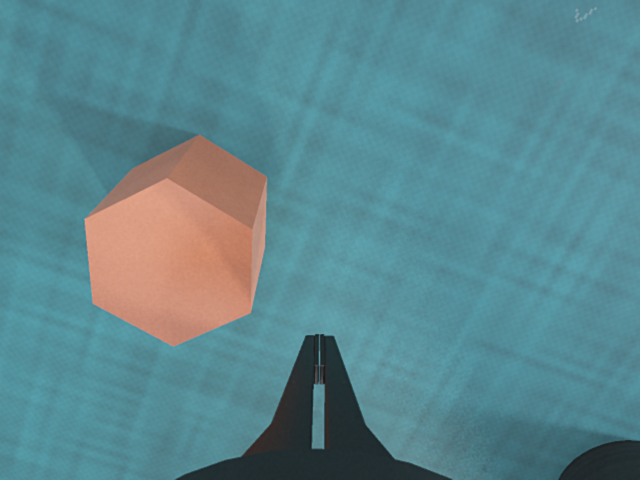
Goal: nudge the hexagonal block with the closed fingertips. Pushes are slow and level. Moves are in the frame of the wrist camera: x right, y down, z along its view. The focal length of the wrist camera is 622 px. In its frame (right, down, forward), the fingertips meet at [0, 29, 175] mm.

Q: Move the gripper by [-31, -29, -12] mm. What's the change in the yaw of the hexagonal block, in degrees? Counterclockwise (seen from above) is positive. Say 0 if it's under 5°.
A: 17

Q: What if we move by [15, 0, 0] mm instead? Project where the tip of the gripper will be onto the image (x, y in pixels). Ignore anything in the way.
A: [373, 342]
